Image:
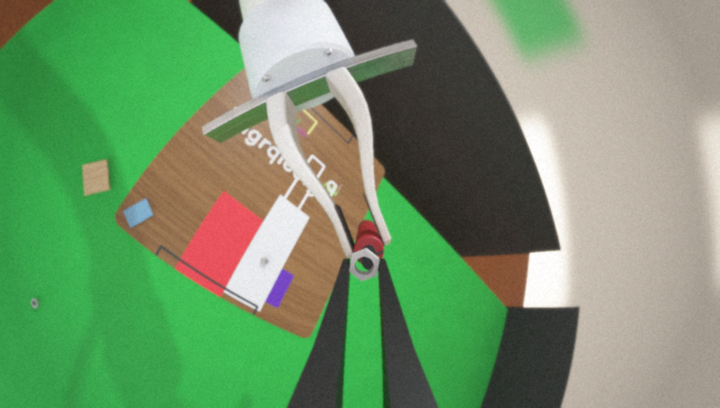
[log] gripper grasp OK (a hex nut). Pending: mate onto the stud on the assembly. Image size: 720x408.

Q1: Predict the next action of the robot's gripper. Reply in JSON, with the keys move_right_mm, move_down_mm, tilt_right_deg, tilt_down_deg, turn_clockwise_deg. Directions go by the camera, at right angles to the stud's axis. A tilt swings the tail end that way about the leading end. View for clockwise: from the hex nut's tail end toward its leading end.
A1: {"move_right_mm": 2.0, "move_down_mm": 0.1, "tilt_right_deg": 0, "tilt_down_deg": 0, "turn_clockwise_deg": 0}
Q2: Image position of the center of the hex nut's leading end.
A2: (364, 262)
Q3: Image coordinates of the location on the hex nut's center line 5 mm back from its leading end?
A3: (364, 266)
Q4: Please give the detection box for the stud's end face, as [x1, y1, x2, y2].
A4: [361, 254, 377, 270]
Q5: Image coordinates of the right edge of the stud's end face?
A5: (377, 262)
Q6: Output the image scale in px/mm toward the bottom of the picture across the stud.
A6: 2.7
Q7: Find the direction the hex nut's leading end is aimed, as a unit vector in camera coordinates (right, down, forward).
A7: [0.02, -0.02, 1.00]
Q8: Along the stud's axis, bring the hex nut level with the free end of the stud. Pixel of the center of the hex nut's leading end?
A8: (364, 262)
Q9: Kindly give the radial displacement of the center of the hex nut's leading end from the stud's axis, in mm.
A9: 2.0 mm
